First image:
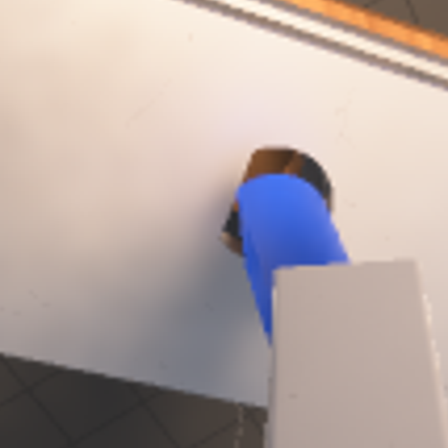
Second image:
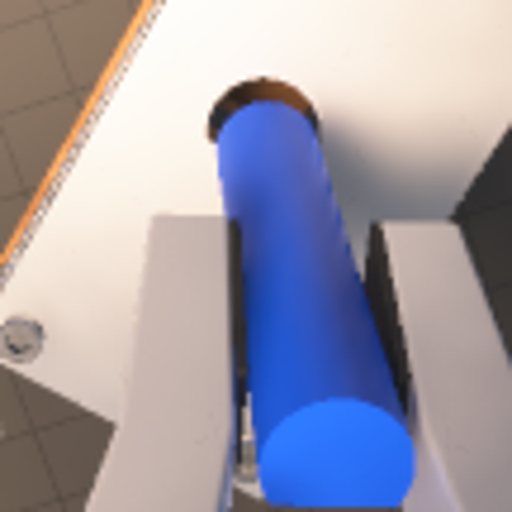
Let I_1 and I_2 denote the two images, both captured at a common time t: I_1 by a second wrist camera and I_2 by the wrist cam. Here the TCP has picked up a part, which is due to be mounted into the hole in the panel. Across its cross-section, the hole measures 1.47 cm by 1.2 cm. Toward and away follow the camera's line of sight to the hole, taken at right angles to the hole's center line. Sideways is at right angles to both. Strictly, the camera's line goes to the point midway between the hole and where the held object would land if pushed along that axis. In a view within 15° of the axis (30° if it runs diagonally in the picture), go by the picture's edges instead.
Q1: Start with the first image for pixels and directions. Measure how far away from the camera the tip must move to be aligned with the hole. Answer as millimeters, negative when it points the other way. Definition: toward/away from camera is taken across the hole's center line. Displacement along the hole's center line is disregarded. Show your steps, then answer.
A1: The first image: tip at (272, 224), hole at (272, 205)
The second image: tip at (266, 149), hole at (263, 131)
Let g be the gap along the axis, d the offset away from the first image's camera, and s the offset to the right in the first image
s ≈ -1.0 mm
In the first image it looks 1.9 mm out along the axis: 0.44 g + 0.9 d + 0.01 s = 1.9
In the second image it looks 2.2 mm out along the axis: 0.34 g - 0.27 d - 0.9 s = 2.2
Solving: g = 4.0 mm, d = 0.2 mm
So: -0.2
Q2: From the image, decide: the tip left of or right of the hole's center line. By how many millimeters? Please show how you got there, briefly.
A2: Tip at (272, 224), hole at (272, 205)
Gap along the axis ≈ 4.0 mm
Pushed straight in, it lands at (265, 210)
Its miss has a component of 8.3 px left
Scale that way ≈ 8.52 px/mm
Offset = 8.3 / 8.52 = 1.0 mm
So: Left, 1.0 mm
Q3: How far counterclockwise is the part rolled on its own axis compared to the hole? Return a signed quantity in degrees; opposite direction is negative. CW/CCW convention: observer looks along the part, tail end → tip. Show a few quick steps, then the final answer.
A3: Across its tip, its midline runs from (229, 231) to (316, 217)
Matched to the hole, that would run from (231, 213) to (312, 235)
So it's rolled about 27° counterclockwise
So: 27
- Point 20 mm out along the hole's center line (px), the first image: (312, 281)
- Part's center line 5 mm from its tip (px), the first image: (280, 246)
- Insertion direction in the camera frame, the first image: [-0.24, -0.48, 0.84]
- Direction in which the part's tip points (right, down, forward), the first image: [-0.21, -0.56, 0.80]
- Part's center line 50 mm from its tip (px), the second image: (314, 365)
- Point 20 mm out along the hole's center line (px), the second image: (262, 191)
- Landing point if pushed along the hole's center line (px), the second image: (266, 138)
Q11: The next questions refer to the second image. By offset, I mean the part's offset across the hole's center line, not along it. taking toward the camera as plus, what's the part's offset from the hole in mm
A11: -0.9 mm
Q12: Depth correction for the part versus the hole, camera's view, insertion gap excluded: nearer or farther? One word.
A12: nearer
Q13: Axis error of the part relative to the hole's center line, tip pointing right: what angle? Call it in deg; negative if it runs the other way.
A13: -5
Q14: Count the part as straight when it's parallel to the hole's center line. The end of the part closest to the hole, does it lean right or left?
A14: It leans left.
